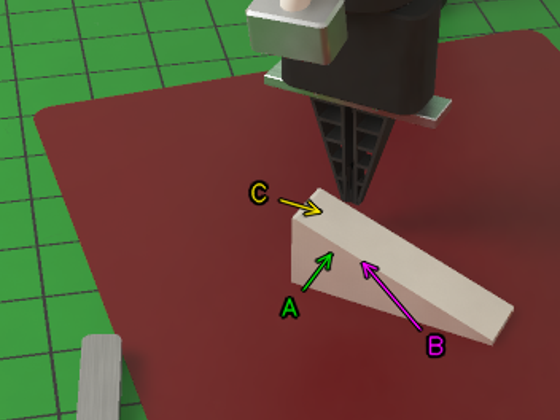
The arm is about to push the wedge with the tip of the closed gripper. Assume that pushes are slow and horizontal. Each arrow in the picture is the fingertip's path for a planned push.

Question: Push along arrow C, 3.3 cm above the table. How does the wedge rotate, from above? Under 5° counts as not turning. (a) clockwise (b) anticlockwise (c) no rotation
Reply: c
